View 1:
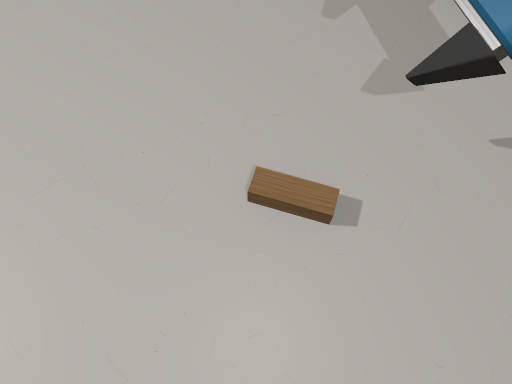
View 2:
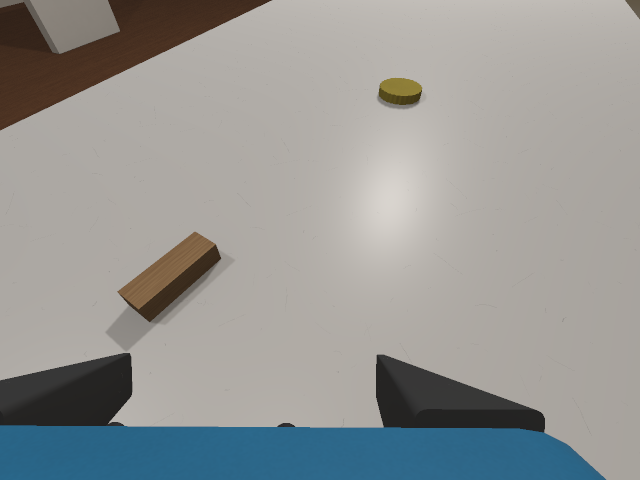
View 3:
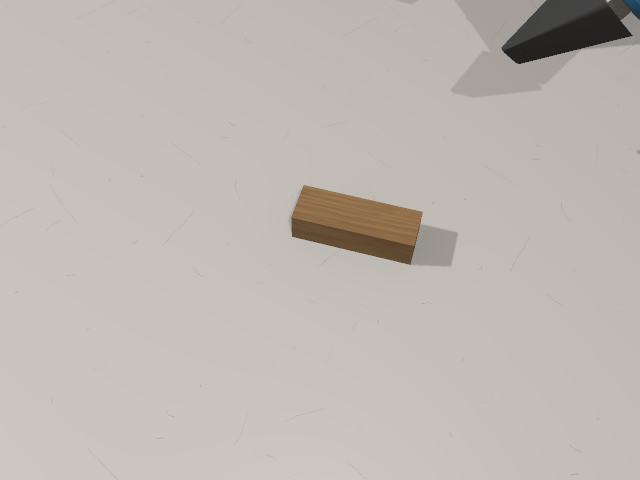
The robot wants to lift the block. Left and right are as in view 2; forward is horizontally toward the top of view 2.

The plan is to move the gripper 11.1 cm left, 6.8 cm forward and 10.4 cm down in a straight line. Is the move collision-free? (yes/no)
no
